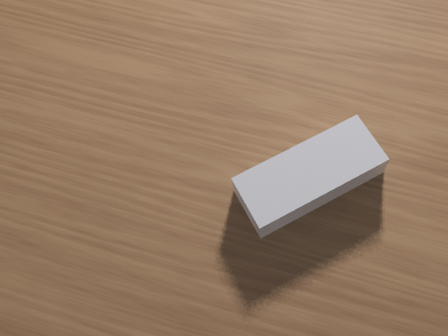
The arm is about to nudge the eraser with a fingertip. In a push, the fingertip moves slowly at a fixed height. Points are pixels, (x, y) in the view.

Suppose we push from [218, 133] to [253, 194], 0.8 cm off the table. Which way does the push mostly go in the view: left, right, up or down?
down

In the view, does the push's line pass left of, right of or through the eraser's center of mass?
Left of it

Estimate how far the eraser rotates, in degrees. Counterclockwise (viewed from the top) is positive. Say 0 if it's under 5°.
25
